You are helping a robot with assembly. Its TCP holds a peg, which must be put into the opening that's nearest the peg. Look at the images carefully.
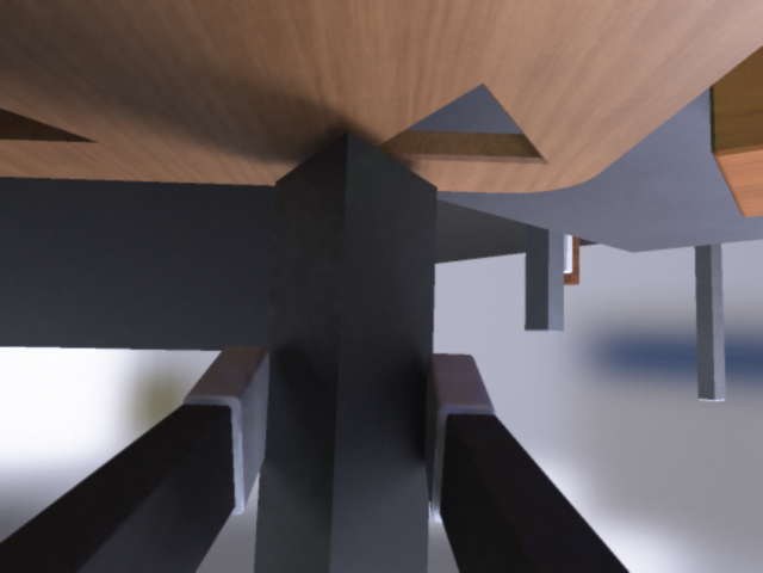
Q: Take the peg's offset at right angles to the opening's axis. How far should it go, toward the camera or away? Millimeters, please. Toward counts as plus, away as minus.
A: +9.8 mm

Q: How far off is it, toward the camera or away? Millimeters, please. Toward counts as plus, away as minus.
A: -9.8 mm

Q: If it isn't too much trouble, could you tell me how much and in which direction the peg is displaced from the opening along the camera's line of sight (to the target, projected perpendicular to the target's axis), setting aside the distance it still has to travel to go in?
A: 9.8 mm away from the camera

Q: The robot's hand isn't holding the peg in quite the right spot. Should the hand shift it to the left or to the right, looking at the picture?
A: It should shift it to the right.

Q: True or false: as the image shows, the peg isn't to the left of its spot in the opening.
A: False
